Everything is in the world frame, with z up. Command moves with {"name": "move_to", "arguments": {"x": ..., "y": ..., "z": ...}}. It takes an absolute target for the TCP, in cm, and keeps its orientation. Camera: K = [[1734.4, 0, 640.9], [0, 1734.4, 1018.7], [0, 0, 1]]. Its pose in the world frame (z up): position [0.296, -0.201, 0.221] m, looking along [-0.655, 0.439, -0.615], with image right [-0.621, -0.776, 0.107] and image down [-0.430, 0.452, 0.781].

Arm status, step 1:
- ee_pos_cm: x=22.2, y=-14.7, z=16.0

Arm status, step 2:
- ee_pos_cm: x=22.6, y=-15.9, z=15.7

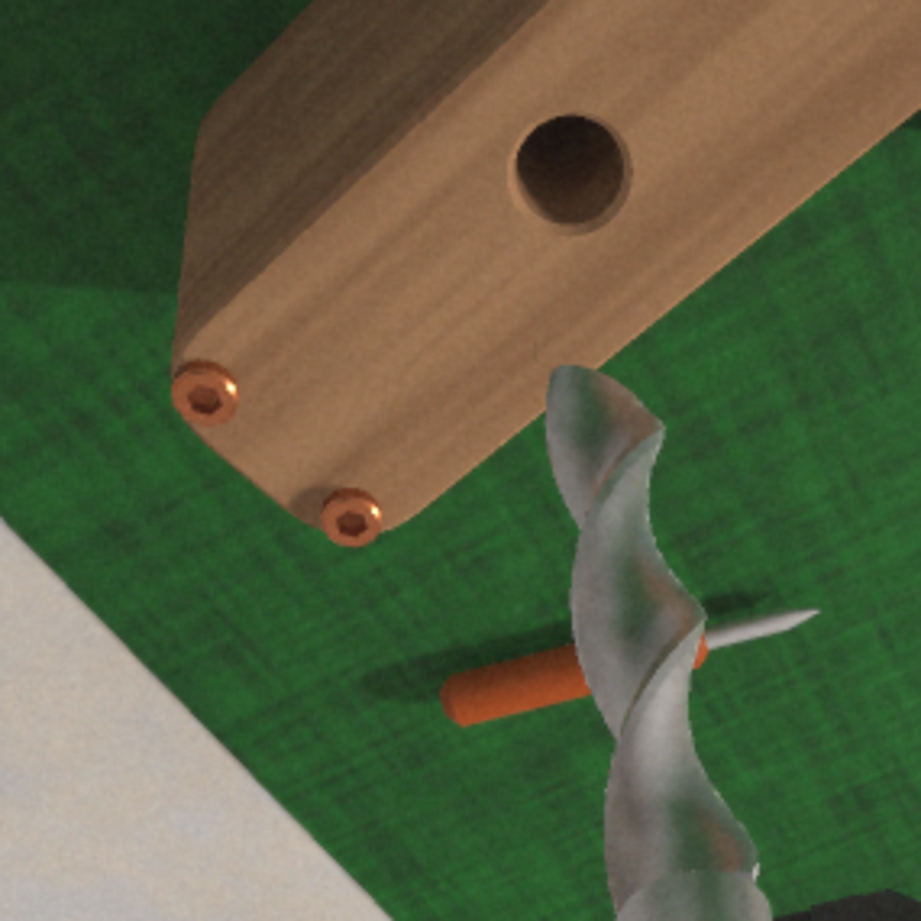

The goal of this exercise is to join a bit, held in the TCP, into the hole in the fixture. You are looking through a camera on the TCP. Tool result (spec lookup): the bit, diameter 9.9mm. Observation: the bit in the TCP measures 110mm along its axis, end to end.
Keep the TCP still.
{"name": "move_to", "arguments": {"x": 22.6, "y": -15.9, "z": 15.7}}
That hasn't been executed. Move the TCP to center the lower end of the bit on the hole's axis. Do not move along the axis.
{"name": "move_to", "arguments": {"x": 22.6, "y": -16.0, "z": 15.7}}
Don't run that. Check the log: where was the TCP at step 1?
x=22.2, y=-14.7, z=16.0
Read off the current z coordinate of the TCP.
15.7 cm
